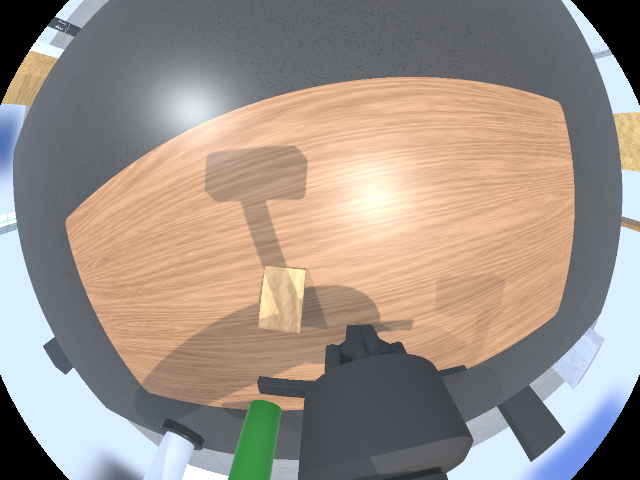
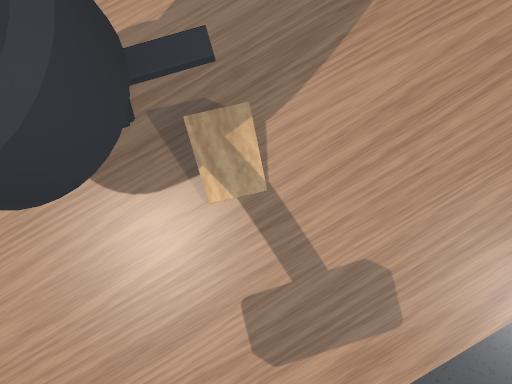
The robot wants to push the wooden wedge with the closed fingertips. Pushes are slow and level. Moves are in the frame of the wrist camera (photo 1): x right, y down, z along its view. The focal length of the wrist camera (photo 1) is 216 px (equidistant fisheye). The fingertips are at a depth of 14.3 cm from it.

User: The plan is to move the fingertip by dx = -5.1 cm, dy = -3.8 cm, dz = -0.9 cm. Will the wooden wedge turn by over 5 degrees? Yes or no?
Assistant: Yes

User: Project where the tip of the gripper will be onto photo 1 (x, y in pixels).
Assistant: (283, 283)

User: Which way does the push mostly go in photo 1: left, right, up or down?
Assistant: left

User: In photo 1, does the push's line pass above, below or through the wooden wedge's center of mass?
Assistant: Above it

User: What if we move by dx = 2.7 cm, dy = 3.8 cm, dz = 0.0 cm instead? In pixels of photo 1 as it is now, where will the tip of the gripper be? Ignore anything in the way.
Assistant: (389, 370)

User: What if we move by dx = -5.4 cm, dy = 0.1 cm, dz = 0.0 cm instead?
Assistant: (283, 333)

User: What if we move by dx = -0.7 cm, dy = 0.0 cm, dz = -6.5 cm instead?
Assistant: (366, 388)

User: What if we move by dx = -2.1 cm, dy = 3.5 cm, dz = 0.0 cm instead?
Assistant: (329, 372)
